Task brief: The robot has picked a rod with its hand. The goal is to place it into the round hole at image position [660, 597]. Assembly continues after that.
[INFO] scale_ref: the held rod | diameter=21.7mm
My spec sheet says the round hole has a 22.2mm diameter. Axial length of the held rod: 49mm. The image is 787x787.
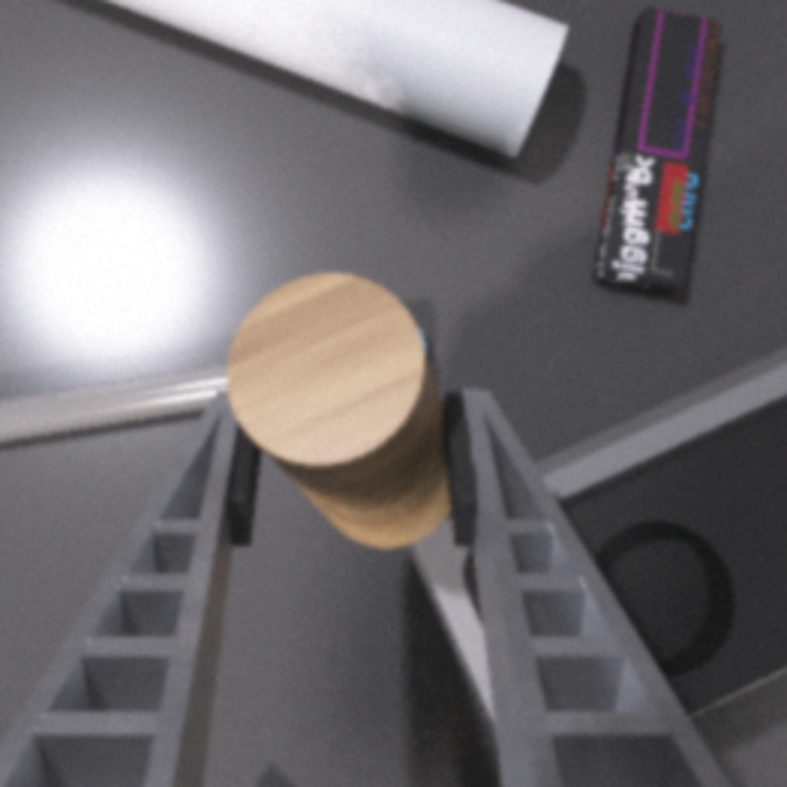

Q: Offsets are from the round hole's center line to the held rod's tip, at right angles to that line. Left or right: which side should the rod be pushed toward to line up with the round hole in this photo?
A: right

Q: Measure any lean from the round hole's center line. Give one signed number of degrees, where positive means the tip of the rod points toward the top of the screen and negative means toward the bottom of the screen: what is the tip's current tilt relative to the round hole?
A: -13

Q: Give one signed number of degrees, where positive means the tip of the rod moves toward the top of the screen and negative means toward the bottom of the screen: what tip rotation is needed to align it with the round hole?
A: 13

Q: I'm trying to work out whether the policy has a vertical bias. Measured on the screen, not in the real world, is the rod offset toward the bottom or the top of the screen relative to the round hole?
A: Top

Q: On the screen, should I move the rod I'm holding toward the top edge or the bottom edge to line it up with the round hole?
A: bottom

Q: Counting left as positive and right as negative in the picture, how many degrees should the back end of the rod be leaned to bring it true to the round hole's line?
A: -10°

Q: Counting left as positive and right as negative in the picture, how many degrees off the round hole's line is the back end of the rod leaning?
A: 10°
